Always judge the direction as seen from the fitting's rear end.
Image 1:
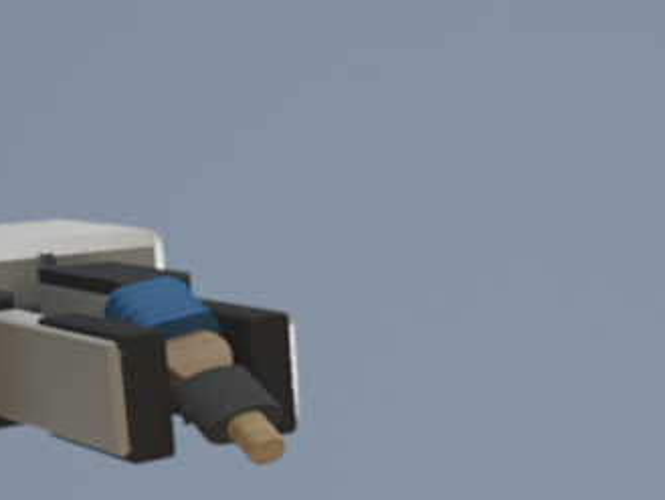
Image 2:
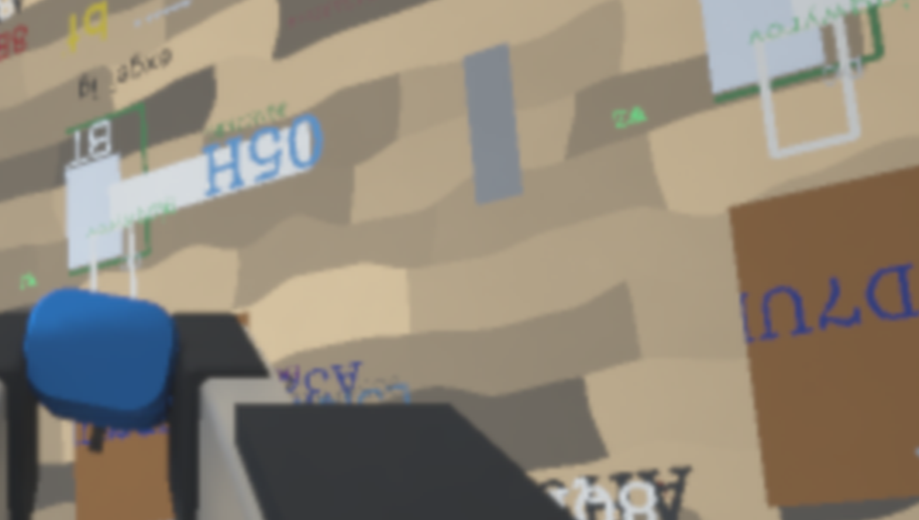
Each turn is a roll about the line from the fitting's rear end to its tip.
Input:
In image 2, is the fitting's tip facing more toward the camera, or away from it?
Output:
Away
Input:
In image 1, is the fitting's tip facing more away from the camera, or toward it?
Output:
Toward
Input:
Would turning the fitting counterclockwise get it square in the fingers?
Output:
Yes
